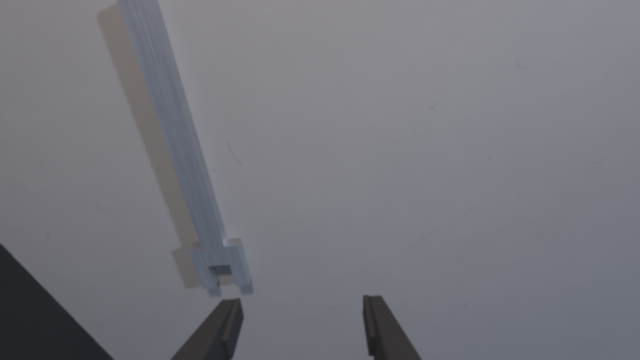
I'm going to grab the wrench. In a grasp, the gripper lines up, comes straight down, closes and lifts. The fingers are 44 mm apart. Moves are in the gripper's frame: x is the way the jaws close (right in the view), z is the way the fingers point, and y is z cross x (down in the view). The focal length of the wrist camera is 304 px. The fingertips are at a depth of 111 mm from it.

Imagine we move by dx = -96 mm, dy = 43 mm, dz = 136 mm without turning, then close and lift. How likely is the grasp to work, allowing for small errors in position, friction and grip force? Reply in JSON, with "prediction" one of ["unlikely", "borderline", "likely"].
{"prediction": "likely"}

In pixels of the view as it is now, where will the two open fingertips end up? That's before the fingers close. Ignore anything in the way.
(173, 216) and (225, 215)
